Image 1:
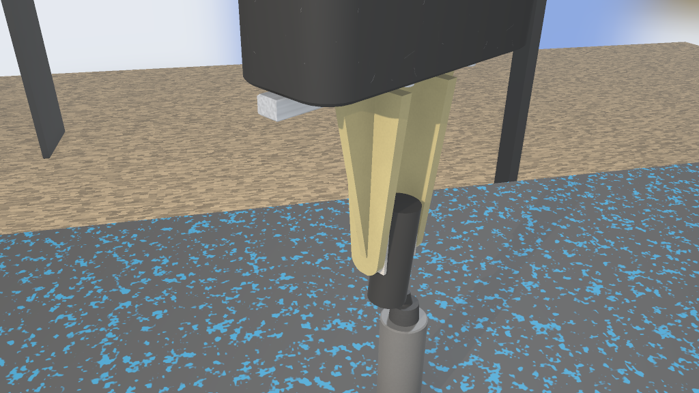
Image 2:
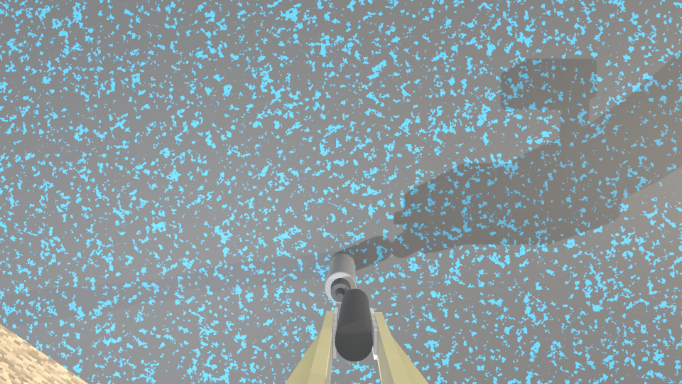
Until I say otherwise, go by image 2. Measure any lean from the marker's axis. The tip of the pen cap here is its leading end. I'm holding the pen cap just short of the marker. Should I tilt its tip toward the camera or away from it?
Toward the camera.

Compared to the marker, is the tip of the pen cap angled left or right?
Right.

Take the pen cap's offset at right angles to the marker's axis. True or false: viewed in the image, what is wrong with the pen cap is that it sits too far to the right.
True

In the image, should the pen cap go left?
Yes

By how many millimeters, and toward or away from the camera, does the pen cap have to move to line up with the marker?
3.1 mm toward the camera.

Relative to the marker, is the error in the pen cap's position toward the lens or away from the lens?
Away from the lens

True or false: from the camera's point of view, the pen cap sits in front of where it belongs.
False
